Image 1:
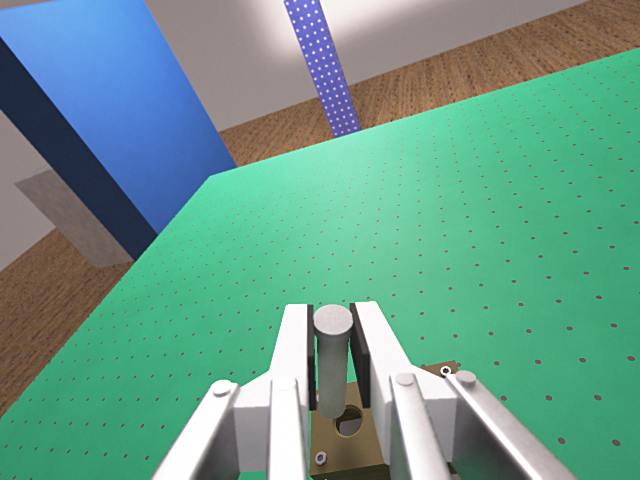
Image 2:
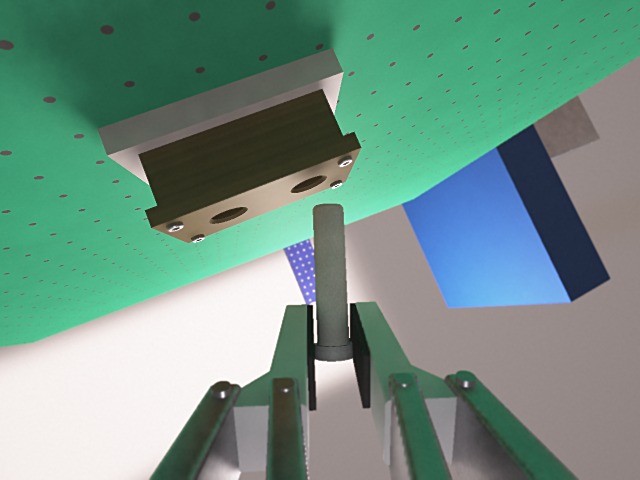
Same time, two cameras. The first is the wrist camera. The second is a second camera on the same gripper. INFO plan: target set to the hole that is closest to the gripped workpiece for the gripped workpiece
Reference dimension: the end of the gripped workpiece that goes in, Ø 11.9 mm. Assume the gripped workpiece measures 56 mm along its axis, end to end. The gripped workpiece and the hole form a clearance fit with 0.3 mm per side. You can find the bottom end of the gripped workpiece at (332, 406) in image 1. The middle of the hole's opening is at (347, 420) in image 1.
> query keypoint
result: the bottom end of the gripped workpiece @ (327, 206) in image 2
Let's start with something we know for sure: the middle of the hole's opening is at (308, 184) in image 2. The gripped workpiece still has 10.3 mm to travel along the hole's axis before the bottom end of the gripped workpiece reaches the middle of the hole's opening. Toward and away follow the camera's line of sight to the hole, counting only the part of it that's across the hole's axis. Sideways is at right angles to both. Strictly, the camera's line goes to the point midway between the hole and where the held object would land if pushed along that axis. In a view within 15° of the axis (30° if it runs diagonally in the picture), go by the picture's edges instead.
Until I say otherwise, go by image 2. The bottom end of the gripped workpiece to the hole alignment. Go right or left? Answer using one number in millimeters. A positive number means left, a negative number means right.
3.5
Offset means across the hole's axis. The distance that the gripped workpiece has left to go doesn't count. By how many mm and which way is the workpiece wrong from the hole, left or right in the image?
3.5 mm right
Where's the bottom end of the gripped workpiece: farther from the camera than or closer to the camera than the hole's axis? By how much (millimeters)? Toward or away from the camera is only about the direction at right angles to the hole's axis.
Farther, 2.4 mm
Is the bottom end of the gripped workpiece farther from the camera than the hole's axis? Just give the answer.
Yes
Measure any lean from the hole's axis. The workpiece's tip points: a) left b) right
b
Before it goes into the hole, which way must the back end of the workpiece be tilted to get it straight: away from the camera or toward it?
The back end must be tilted 3° away from the camera.
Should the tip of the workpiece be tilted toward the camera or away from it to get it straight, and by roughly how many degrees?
Toward the camera, 3°
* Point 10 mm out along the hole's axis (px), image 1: (340, 409)
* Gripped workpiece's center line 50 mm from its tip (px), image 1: (332, 331)
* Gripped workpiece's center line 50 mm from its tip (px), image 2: (333, 339)
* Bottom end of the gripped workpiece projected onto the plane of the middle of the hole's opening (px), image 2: (317, 182)
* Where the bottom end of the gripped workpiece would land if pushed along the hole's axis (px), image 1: (339, 418)
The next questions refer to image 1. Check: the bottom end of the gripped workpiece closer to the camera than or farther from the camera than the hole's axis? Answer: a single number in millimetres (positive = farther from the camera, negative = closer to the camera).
3.5
